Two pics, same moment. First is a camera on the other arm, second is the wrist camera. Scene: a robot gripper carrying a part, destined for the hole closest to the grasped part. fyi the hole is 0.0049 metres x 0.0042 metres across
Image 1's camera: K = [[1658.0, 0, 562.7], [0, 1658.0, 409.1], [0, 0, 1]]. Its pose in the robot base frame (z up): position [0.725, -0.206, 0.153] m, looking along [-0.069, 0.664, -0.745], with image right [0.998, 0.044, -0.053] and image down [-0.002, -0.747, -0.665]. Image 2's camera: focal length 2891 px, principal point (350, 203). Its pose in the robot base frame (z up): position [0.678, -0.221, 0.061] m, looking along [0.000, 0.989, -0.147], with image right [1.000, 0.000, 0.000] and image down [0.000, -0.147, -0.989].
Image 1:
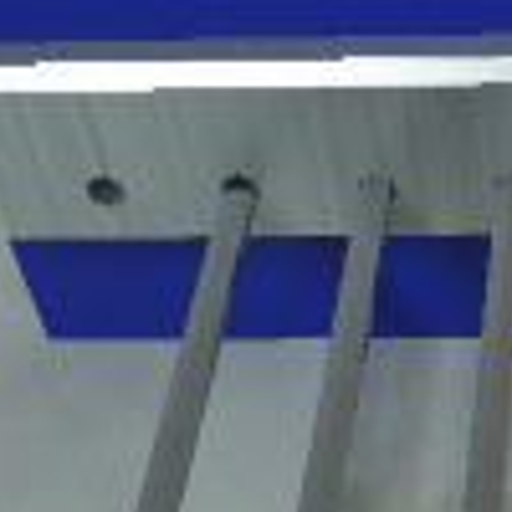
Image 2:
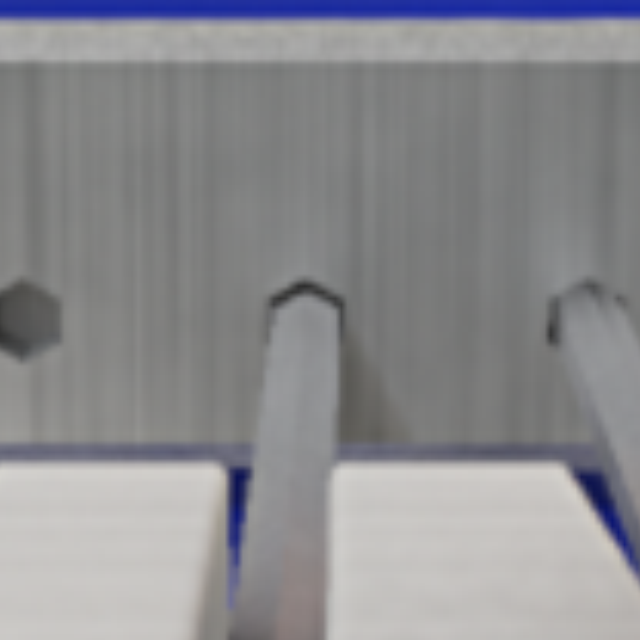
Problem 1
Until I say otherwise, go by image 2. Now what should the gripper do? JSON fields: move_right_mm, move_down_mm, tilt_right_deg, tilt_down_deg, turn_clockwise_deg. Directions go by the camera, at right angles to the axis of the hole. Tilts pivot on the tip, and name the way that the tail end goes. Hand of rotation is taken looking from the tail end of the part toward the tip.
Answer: {"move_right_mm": -0.1, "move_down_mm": 0.1, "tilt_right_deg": 0, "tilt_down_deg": 0, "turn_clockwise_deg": 0}
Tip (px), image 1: (239, 200)
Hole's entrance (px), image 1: (241, 190)
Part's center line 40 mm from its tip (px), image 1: (167, 472)
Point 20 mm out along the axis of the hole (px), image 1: (208, 314)
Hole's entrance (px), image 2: (305, 321)
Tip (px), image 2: (306, 326)
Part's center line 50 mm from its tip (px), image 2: (286, 575)
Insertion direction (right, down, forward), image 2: [0.00, -0.15, 0.99]
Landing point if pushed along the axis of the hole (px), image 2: (307, 319)
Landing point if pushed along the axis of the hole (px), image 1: (241, 190)
